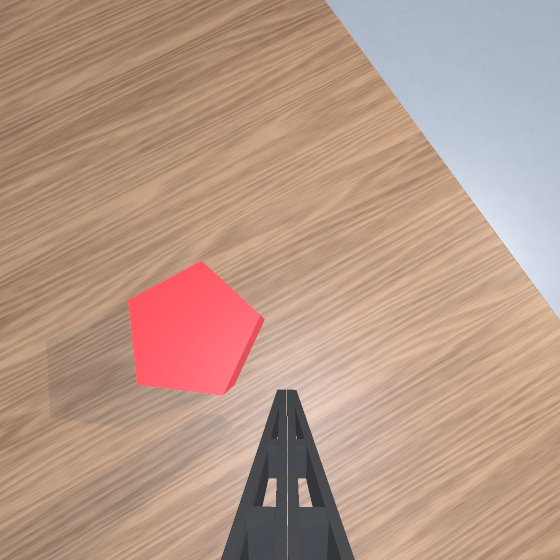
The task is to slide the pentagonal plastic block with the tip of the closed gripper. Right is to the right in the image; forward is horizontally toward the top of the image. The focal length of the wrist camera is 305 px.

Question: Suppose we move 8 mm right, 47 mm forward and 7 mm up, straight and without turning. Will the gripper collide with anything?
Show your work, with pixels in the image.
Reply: Path of the gripper's tip: (286, 398) to (306, 283)
Height above the table: 18 mm to 25 mm
Nothing is in the way.
Answer: No.
